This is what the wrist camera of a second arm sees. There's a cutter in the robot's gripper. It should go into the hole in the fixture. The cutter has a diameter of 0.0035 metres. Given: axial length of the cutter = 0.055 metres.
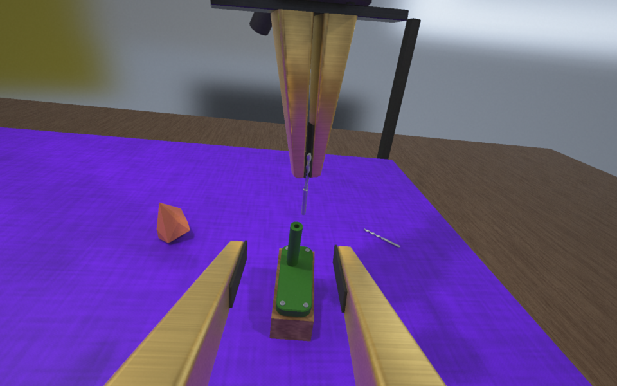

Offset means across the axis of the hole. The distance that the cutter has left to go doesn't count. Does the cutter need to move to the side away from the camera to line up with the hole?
Yes
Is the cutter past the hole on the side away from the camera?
No
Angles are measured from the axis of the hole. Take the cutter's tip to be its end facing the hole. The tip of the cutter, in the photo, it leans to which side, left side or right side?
right
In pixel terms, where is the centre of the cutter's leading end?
(303, 213)
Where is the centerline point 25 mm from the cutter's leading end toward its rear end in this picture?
(305, 188)
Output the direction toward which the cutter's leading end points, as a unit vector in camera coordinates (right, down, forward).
[-0.08, 0.78, 0.62]
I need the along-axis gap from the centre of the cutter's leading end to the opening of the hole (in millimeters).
17.8
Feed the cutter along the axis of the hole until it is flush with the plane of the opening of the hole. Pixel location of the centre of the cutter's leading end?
(301, 229)
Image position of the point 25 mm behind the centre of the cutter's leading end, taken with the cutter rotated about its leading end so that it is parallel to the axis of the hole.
(306, 189)
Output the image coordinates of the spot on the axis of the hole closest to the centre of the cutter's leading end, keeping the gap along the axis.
(298, 210)
